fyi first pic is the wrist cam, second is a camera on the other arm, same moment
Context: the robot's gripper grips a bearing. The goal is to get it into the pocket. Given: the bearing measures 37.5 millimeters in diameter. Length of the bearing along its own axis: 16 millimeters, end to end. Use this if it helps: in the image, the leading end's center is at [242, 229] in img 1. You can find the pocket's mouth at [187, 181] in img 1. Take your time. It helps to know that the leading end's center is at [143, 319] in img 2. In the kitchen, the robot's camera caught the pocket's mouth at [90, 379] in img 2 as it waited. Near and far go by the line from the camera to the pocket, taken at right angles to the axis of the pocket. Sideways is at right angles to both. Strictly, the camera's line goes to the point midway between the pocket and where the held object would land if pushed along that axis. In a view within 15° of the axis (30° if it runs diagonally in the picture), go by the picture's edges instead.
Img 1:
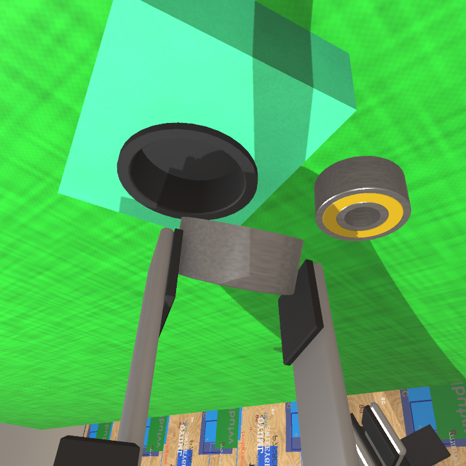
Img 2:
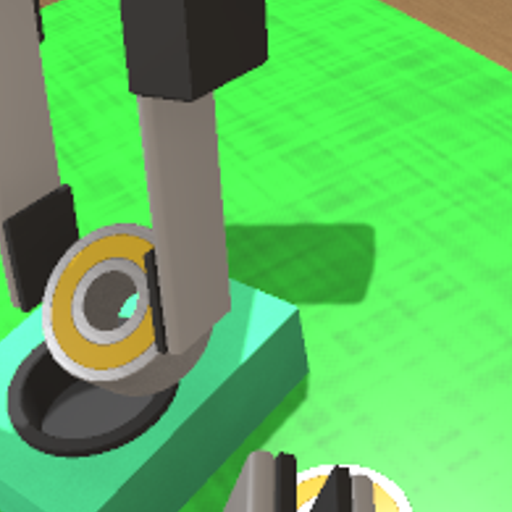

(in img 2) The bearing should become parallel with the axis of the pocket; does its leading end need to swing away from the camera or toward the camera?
Toward
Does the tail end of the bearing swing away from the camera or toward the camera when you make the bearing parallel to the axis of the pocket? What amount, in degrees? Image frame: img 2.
Away, 23°
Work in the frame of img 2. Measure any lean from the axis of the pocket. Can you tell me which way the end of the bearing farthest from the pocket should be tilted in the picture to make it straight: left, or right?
Right
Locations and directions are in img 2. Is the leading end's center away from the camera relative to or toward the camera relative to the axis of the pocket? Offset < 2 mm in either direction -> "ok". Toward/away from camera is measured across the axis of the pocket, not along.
Toward
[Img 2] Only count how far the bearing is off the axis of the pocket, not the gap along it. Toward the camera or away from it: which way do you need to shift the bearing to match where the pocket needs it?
Away
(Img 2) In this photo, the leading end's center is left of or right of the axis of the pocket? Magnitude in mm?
Right, 18 mm
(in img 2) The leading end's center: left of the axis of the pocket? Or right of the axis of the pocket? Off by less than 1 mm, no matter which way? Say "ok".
Right
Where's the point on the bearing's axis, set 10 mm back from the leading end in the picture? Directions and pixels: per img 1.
[236, 261]
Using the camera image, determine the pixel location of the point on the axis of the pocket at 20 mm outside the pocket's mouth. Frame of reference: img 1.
[180, 231]
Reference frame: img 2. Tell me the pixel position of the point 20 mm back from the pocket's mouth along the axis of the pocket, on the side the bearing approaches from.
[67, 324]
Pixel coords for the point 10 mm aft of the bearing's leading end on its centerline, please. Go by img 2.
[123, 308]
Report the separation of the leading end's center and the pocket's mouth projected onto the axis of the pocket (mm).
20 mm
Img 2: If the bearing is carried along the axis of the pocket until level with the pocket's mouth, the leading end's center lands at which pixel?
[162, 374]
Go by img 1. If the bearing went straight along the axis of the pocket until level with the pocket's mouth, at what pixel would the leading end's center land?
[245, 179]
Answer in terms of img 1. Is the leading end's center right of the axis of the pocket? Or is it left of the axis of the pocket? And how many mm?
Right, 19 mm
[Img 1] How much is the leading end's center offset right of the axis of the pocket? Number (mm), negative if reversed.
19
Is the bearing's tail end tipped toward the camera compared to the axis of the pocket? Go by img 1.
No
